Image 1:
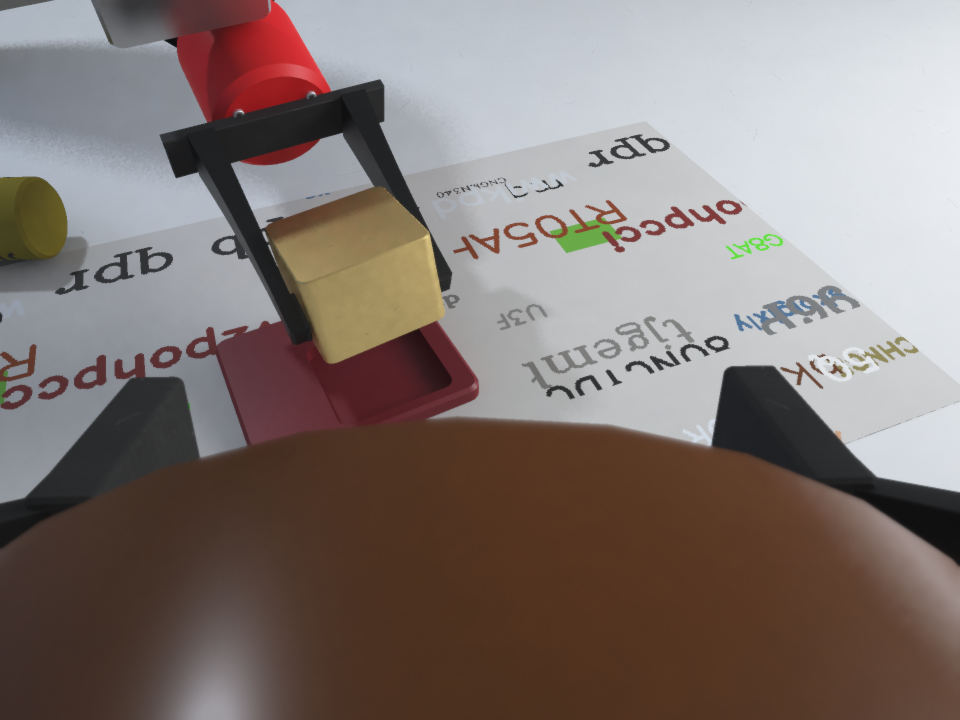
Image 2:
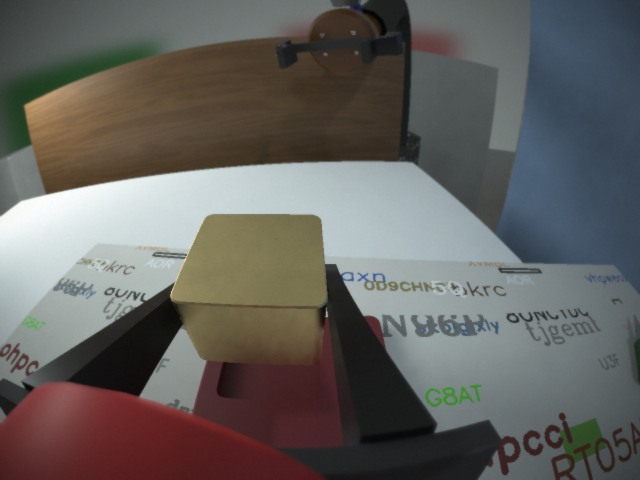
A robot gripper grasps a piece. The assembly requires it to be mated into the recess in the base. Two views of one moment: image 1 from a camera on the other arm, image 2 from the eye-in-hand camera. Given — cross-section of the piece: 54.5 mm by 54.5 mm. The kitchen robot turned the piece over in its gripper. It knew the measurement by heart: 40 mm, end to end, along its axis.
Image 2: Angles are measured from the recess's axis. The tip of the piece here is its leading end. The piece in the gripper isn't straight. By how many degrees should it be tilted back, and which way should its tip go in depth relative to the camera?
6.7°, tip toward the camera
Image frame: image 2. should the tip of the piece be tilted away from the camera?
no
